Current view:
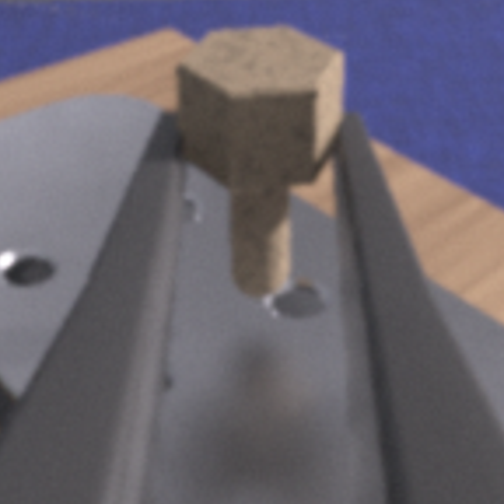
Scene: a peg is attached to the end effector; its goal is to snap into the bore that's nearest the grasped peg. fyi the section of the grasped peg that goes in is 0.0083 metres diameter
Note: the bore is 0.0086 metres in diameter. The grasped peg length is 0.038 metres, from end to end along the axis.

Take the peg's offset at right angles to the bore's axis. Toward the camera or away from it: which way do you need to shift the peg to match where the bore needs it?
Away
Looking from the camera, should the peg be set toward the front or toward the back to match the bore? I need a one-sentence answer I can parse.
It should be set toward the back.
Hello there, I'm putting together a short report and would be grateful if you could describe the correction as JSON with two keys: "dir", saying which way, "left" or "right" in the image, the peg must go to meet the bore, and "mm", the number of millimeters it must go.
{"dir": "right", "mm": 5.7}
